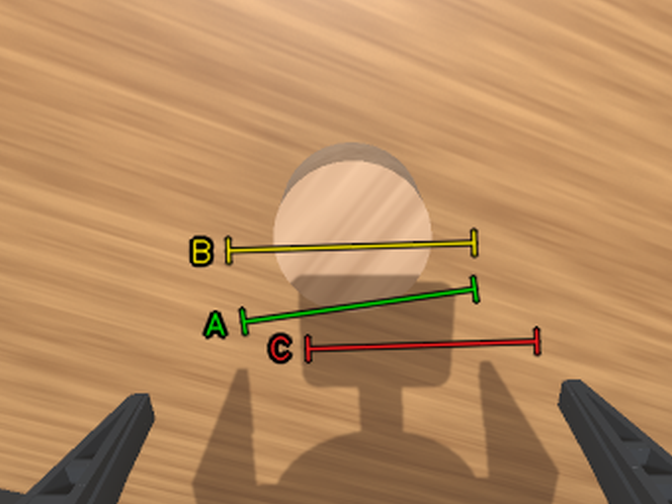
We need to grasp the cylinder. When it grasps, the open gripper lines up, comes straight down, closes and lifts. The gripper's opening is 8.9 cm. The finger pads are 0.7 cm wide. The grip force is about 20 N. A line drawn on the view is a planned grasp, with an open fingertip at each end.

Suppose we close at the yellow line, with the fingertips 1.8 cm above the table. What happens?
It's held firmly, and lifts cleanly.
